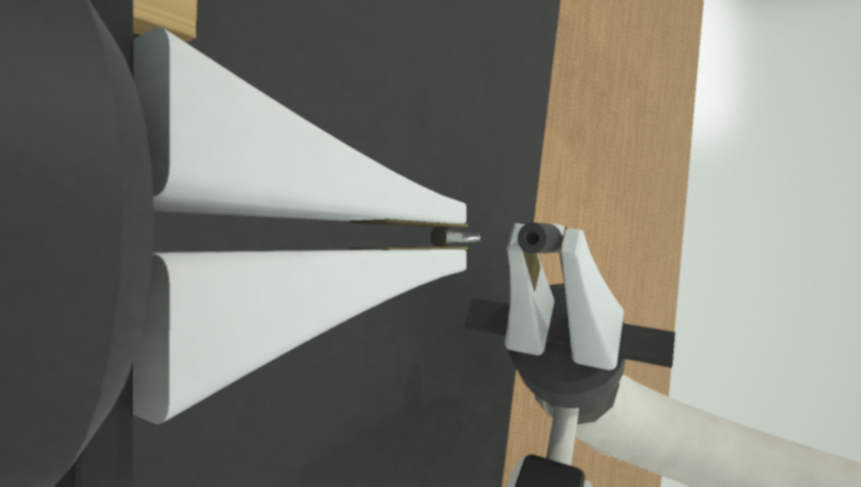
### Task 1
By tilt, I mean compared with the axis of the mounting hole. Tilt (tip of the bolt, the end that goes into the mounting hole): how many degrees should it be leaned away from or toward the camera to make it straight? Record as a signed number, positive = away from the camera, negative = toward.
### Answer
-2°
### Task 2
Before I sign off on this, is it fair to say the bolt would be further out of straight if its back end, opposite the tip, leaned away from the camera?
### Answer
No
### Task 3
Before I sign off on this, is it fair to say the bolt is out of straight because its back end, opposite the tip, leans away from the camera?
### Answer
No
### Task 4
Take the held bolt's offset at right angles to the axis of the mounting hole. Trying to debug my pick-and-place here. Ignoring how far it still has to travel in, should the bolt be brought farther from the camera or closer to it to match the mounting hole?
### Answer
Closer
